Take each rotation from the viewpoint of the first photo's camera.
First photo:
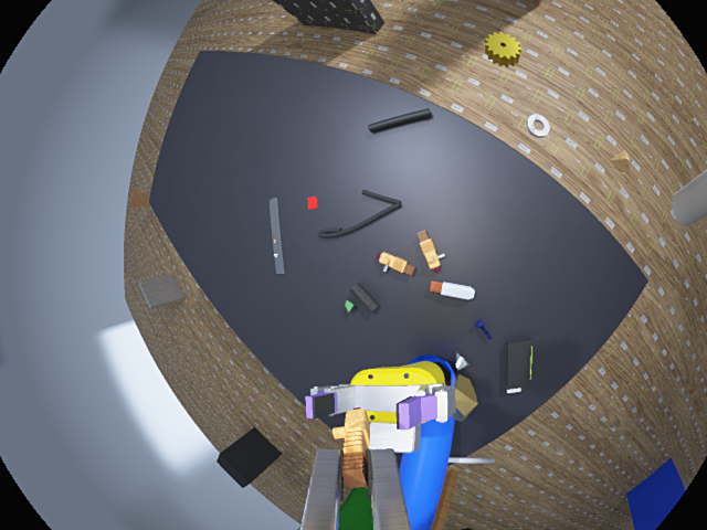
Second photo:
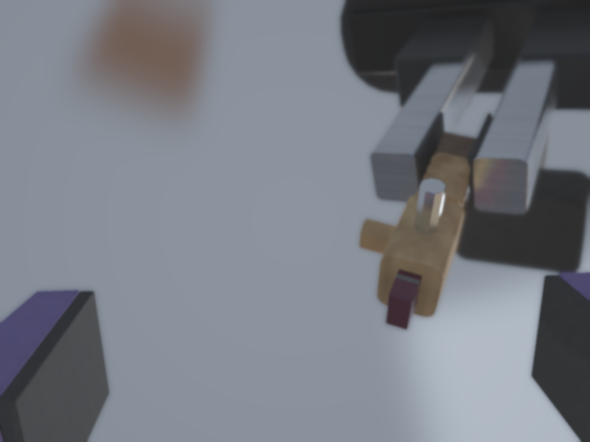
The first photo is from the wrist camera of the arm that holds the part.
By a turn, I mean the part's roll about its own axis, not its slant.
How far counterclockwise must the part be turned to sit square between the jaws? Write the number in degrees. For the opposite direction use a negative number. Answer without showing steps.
-12
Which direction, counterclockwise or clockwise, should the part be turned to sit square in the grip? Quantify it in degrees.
clockwise, 12°
